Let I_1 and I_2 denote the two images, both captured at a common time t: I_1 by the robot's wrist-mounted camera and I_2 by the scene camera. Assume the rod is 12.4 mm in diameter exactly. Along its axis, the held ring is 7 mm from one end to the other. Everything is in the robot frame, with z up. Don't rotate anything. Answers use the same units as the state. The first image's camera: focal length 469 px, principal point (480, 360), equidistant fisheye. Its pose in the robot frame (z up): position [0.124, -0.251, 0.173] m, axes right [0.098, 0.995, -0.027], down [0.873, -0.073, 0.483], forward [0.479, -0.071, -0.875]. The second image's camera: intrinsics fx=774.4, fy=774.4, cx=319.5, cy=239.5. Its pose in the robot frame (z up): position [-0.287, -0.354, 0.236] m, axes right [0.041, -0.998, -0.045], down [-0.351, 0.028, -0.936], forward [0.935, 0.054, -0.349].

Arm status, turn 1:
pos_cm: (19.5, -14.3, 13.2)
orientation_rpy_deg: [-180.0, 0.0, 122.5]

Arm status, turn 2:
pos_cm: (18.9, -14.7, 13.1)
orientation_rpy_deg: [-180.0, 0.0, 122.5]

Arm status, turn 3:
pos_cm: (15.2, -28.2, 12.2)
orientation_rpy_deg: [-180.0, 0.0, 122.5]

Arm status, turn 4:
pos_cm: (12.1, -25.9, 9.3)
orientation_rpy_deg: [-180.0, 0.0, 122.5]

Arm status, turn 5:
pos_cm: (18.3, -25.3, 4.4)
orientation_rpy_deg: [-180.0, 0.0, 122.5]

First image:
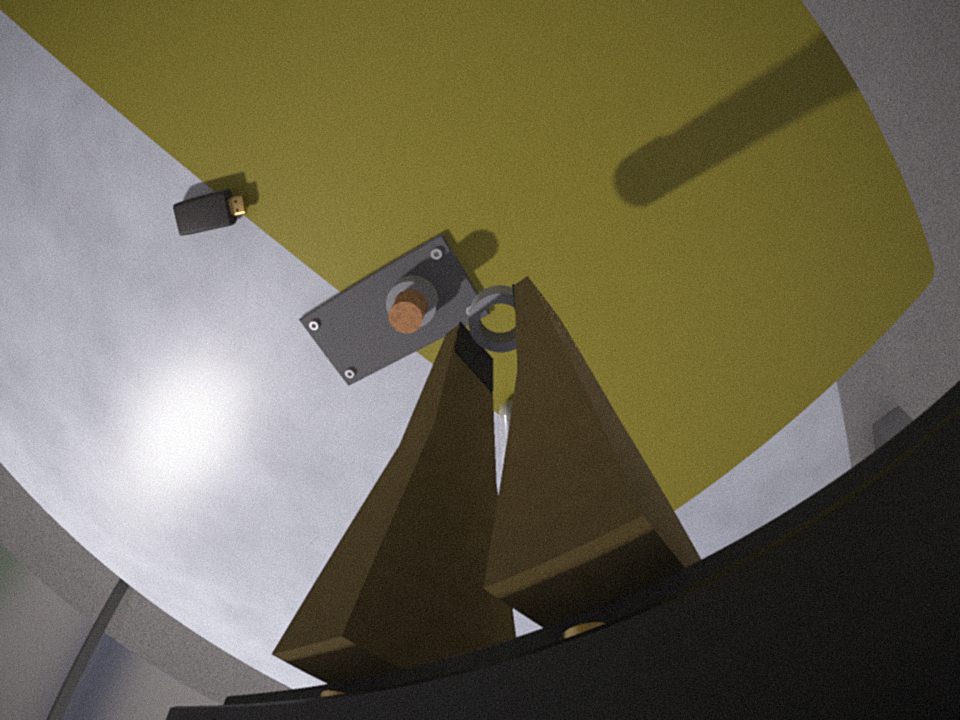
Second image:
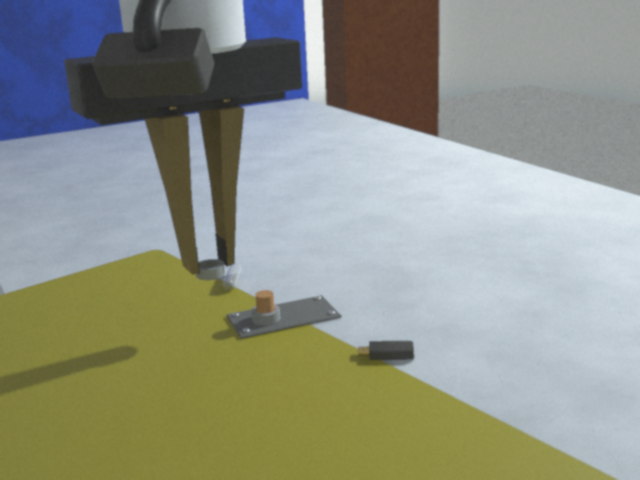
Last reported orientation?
[-180.0, 0.0, 122.5]
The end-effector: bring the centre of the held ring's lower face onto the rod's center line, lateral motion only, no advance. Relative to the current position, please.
(0.6, -3.4, 0.0)
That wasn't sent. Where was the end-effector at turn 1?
(19.5, -14.3, 13.2)
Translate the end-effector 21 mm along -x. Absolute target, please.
(16.2, -25.3, 4.4)
